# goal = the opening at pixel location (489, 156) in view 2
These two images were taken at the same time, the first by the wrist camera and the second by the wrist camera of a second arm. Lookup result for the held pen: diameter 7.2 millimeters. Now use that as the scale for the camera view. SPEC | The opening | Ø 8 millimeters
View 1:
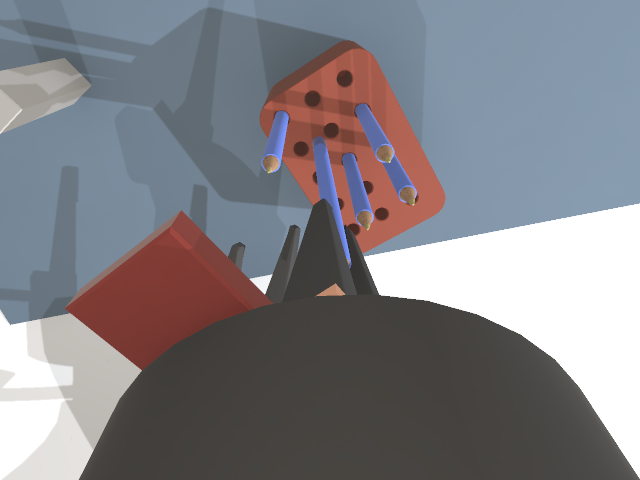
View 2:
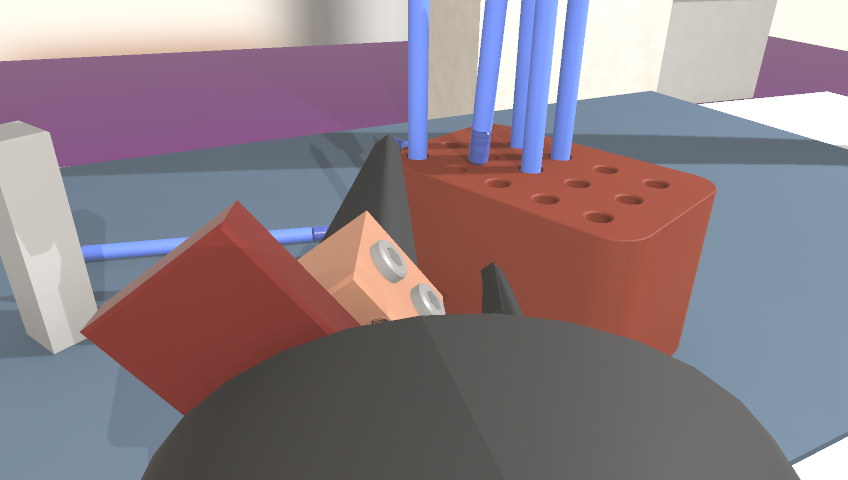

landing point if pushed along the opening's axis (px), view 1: (318, 142)
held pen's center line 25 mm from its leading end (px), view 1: (321, 158)
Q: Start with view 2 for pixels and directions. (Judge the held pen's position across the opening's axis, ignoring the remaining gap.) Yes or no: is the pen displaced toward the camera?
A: Yes
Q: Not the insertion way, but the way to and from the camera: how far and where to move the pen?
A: 8.2 mm farther from the camera
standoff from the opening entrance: 0.4 mm
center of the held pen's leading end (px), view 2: (477, 162)
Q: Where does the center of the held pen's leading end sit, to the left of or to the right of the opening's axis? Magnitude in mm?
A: 4.1 mm left
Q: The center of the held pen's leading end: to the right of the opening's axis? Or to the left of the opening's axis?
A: left
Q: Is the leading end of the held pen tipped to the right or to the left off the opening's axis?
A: left
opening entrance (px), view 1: (331, 130)
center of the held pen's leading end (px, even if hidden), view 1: (318, 142)
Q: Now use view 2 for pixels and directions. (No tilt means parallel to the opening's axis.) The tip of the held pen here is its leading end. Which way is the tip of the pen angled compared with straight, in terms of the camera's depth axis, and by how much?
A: Away from the camera, 3.0°
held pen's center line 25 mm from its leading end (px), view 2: (485, 96)
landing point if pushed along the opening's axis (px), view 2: (477, 163)
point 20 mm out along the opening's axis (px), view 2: (492, 104)
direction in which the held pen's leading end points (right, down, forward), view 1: [-0.06, -0.51, 0.86]
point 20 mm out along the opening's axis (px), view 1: (333, 140)
